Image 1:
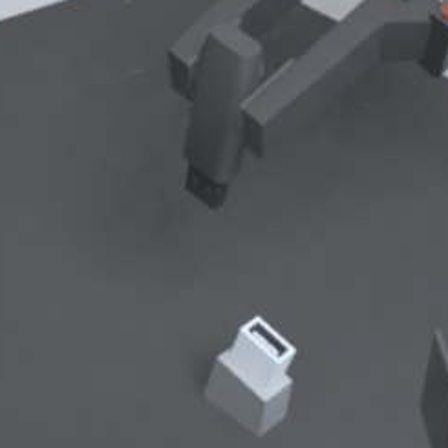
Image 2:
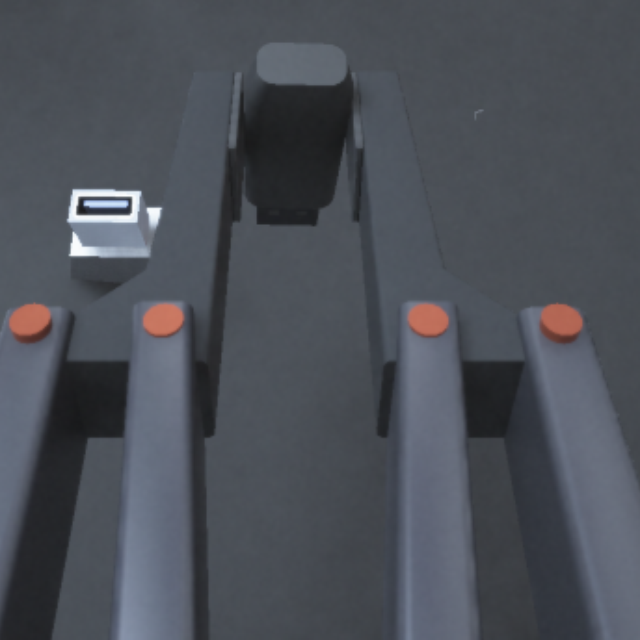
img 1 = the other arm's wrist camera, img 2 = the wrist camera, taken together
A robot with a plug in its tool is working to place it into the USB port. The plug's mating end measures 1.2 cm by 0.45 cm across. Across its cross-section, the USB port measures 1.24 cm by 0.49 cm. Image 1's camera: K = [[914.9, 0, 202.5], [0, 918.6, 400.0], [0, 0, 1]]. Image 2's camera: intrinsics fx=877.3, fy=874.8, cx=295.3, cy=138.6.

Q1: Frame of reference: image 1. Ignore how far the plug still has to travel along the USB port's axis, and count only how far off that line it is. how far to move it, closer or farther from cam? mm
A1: closer, 27.6 mm
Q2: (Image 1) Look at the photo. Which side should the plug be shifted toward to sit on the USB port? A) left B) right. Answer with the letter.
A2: B
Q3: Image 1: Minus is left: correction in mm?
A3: 31.6 mm
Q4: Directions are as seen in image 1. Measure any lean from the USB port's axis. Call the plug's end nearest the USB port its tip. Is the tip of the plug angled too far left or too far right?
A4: Too far right
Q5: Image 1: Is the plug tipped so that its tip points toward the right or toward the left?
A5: Its tip points toward the right.
